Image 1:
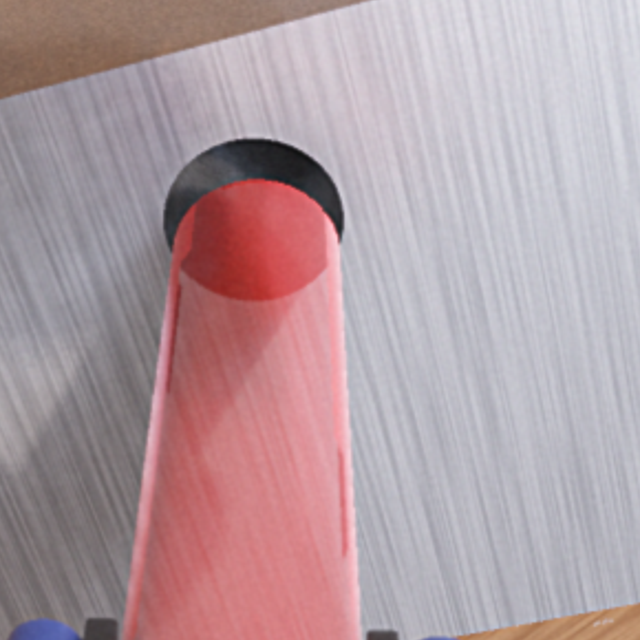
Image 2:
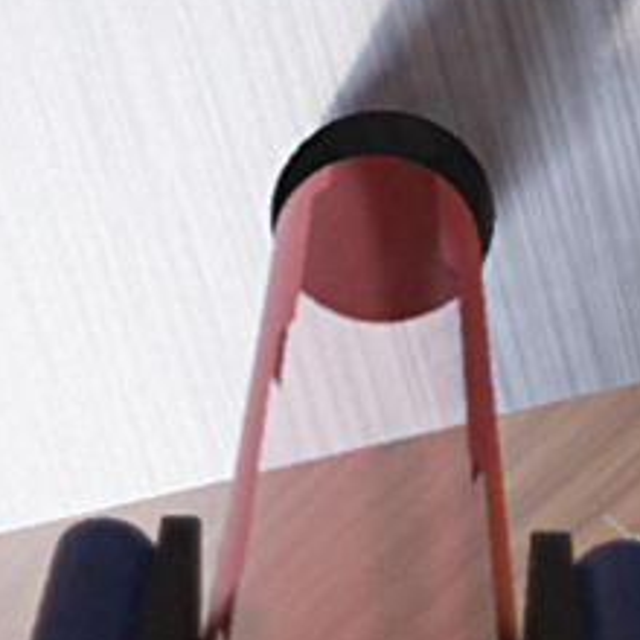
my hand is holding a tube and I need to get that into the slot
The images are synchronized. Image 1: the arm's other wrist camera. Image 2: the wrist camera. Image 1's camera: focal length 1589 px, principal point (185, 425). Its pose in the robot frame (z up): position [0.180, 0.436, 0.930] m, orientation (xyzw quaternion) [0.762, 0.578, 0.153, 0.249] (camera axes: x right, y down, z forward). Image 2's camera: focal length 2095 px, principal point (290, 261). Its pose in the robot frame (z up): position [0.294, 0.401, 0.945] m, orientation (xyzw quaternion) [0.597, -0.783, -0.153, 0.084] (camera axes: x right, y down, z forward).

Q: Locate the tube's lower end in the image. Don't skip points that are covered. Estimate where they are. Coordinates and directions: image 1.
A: (256, 251)
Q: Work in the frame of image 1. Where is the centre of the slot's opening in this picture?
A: (253, 222)
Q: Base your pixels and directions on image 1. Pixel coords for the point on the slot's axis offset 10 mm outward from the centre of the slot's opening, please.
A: (251, 271)
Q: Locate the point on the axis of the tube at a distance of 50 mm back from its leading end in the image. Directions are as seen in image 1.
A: (242, 601)
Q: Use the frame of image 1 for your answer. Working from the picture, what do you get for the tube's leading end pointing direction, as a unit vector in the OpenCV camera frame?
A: [0.05, -0.55, 0.83]
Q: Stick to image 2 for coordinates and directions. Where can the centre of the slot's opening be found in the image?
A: (381, 219)
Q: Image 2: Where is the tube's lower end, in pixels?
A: (376, 249)
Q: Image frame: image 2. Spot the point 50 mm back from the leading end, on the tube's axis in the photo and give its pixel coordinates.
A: (363, 580)
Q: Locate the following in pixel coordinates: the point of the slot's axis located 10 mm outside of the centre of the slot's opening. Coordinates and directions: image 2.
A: (380, 263)
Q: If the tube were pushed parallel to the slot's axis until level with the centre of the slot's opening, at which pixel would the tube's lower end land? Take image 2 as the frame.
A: (377, 221)
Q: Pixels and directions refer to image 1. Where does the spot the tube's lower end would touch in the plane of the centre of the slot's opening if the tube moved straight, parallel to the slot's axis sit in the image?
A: (257, 220)
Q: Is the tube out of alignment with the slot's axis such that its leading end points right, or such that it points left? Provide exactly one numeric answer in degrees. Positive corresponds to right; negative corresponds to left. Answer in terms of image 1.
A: 0
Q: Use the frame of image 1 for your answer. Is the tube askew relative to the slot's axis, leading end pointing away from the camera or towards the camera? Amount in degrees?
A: 0 degrees
